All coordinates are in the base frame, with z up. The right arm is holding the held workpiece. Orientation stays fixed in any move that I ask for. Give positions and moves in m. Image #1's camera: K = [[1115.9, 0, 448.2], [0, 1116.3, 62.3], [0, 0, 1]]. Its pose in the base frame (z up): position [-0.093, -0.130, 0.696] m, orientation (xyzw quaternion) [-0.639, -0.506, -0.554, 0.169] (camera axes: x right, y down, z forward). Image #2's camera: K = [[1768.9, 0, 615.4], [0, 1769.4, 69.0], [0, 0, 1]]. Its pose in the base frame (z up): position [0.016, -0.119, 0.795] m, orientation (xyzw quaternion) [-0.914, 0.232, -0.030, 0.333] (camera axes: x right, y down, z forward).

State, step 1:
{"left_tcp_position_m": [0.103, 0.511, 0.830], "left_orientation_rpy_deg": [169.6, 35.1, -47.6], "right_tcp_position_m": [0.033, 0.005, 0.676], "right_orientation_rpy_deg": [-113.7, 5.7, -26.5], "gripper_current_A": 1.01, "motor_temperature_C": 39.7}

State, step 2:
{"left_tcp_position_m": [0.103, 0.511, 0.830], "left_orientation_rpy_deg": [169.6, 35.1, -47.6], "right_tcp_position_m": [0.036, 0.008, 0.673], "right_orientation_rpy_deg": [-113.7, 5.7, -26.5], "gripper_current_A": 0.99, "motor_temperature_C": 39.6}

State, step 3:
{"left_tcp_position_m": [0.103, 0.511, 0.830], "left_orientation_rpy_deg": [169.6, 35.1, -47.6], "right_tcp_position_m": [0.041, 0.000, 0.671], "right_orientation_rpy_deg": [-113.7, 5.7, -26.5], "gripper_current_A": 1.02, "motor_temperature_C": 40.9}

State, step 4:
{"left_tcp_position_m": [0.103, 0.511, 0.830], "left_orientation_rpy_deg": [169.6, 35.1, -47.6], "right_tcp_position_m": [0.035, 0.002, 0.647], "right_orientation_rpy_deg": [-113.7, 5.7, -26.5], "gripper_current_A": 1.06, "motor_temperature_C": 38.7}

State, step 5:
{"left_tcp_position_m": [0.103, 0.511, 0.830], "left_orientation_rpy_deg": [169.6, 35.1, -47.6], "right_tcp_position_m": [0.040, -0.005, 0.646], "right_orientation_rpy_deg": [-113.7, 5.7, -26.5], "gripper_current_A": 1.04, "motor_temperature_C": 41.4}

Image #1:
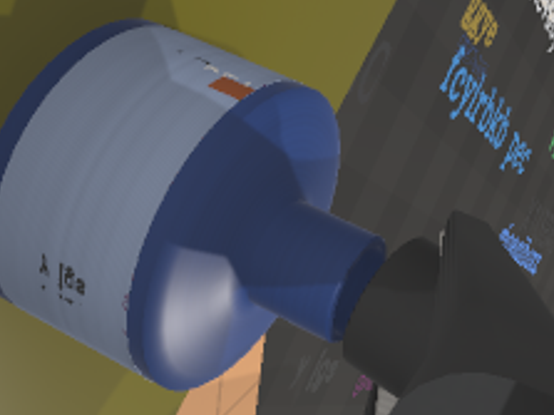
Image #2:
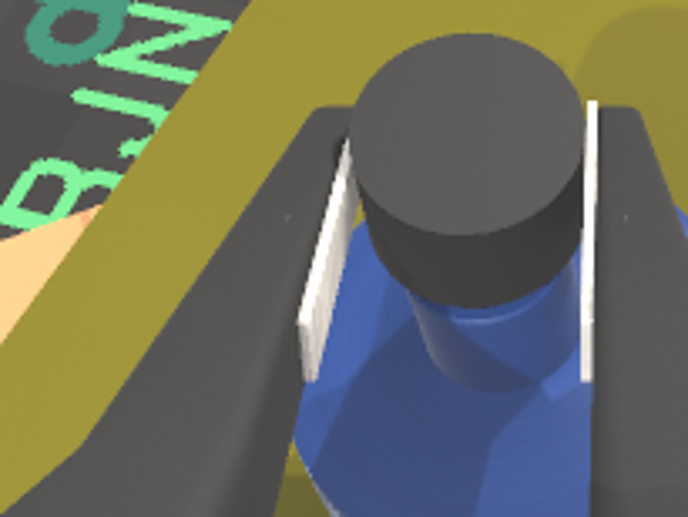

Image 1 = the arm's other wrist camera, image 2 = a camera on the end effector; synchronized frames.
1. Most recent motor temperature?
41.4 C

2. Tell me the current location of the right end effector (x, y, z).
[0.040, -0.005, 0.646]

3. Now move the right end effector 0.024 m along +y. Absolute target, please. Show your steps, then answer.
Now at [0.040, -0.005, 0.646]
Move by [0.000, 0.024, 0.000]
x: 0.040 + 0.000 = 0.040
y: -0.005 + 0.024 = 0.019
z: 0.646 + 0.000 = 0.646
Answer: [0.040, 0.019, 0.646]
